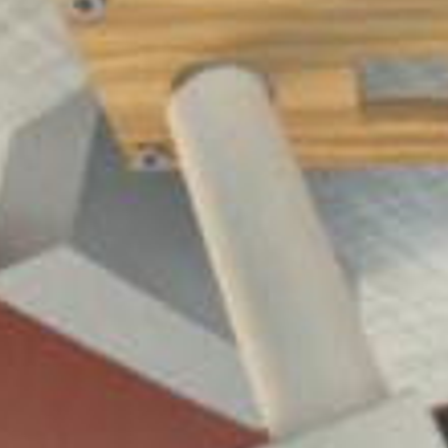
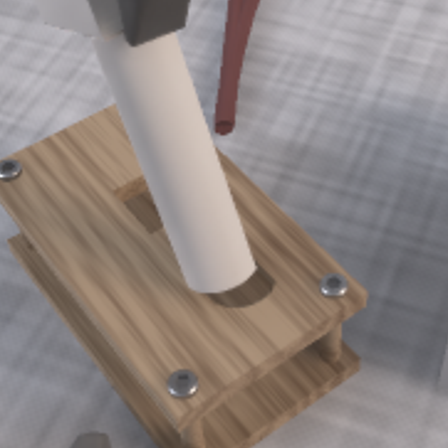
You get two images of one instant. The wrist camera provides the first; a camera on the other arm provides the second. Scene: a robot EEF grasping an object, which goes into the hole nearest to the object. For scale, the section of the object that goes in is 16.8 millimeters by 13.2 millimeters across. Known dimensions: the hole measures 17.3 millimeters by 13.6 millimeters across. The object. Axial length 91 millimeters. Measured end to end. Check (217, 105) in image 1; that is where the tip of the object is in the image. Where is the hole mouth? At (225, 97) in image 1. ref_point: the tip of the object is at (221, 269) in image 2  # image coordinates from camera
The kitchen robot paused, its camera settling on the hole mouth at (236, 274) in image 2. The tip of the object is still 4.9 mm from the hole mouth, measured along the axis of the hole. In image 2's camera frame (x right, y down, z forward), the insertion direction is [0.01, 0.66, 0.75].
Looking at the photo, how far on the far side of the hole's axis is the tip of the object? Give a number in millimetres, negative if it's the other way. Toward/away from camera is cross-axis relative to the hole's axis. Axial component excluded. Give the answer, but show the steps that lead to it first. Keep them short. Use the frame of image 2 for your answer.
Image 2: tip at (221, 269), hole at (236, 274)
Image 1: tip at (217, 105), hole at (225, 97)
Let g be the gap along the axis, d the offset away from image 2's camera, and s the offset to the right in image 2
s ≈ -3.2 mm
In image 2 it looks 1.3 mm out along the axis: 0.6 g + 0.8 d + 0.01 s = 1.3
In image 1 it looks -1.1 mm across the axis (right is positive): 0.96 d - 0.26 s = -1.1
Solving: g = 4.9 mm, d = -2.0 mm
=> -2.0
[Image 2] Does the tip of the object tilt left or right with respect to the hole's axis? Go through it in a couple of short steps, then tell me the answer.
Tip at (221, 269)
50 mm back along its center line: (148, 71)
If it were straight, that would be at (205, 106)
The difference has a component of 56.2 px left
At about 5.26 px/mm, that's 56.2 / 5.26 = 10.7 mm
Its tail end leans asin(10.7 / 50) = 12° that way, so its tip points right
=> right
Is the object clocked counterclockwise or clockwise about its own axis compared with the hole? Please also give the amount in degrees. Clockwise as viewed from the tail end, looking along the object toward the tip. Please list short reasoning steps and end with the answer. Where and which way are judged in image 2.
Across its tip, its midline runs from (198, 285) to (243, 254)
Matched to the hole, that would run from (197, 284) to (245, 254)
So it's rolled about 5° counterclockwise
=> counterclockwise, 5°
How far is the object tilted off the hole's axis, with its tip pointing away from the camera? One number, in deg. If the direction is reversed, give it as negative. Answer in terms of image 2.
-18
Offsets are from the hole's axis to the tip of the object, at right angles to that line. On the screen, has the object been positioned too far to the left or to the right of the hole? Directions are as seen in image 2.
It has been positioned too far to the left.
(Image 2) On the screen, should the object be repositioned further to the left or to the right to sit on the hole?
It should be repositioned further to the right.
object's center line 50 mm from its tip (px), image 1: (311, 365)
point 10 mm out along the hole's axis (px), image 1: (218, 144)
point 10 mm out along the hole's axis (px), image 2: (234, 247)
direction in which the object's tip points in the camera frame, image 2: [0.26, 0.82, 0.51]
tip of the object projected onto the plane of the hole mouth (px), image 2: (222, 282)
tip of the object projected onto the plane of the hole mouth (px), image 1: (220, 82)
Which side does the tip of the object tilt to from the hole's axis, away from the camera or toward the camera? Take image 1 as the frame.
away
